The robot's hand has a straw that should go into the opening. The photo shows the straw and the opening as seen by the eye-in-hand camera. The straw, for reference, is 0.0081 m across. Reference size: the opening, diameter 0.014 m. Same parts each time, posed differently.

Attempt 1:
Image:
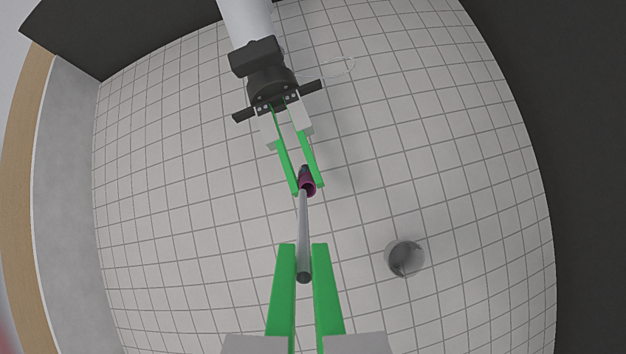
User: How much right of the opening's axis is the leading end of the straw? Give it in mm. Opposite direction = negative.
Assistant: -5.3
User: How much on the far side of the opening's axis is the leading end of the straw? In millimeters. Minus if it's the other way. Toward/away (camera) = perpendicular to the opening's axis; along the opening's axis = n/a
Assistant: +3.0
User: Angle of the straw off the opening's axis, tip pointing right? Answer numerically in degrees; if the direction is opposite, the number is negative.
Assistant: 0
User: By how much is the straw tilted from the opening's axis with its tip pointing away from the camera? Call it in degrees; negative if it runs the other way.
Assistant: 0
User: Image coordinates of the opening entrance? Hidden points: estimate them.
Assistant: (307, 189)
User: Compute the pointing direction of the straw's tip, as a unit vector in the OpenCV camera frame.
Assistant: [-0.04, -0.22, 0.98]

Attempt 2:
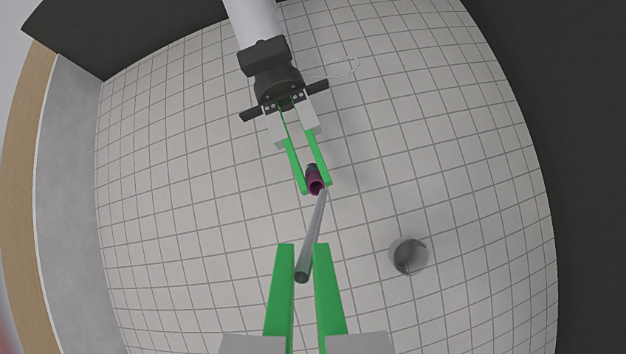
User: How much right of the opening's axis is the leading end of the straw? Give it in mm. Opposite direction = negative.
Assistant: +5.8
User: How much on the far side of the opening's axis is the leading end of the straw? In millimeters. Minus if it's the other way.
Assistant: +5.4
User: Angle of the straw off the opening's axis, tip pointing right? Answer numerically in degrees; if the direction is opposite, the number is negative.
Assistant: +9
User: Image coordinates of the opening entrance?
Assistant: (316, 187)
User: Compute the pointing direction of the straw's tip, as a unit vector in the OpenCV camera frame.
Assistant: [0.11, -0.22, 0.97]

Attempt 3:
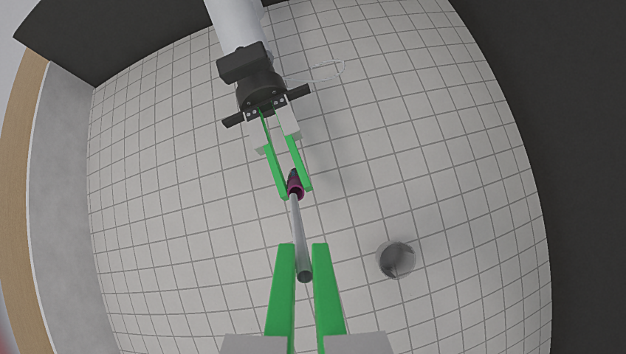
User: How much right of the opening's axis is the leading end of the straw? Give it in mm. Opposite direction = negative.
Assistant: -2.6
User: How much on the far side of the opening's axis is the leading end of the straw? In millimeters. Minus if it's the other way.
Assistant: +3.0
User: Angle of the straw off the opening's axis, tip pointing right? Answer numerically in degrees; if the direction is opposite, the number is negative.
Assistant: -3
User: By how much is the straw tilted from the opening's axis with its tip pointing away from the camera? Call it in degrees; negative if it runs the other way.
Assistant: +1
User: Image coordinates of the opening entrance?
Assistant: (295, 193)
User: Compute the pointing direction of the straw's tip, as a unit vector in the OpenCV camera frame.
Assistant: [-0.11, -0.18, 0.98]

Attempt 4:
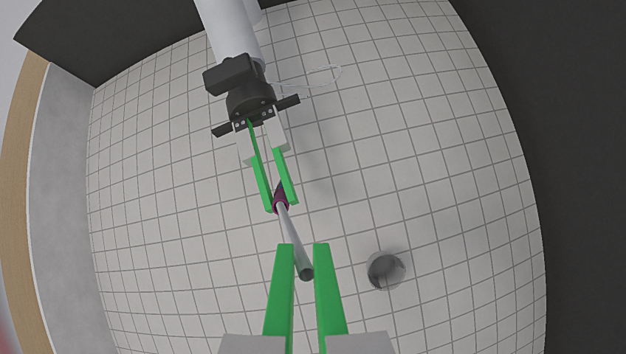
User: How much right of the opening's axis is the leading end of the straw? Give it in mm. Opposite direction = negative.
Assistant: -0.7
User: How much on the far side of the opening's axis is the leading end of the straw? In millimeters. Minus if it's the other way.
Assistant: -2.9
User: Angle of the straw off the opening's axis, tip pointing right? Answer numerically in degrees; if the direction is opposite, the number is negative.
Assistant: -8
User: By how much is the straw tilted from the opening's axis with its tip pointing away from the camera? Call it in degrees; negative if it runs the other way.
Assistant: +8
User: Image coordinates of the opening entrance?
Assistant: (280, 207)
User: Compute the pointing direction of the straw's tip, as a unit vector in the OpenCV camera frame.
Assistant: [-0.21, -0.12, 0.97]

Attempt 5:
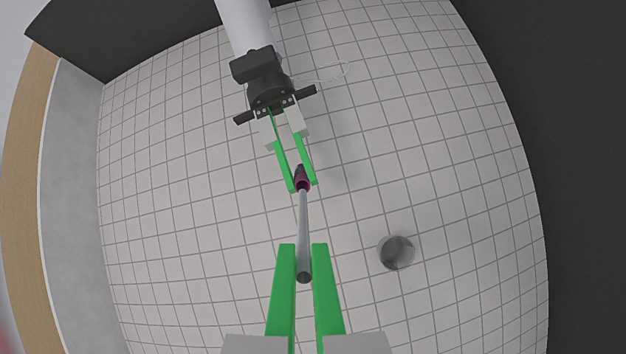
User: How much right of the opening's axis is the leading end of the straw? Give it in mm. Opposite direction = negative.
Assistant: 0.0
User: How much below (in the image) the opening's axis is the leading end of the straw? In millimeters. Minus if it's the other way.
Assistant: 0.0
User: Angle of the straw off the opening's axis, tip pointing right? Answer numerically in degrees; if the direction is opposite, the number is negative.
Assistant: 0
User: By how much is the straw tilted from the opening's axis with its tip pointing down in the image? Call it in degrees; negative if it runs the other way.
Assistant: 0
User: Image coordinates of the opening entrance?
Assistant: (302, 186)
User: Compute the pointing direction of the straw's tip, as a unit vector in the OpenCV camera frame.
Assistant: [-0.04, -0.22, 0.98]
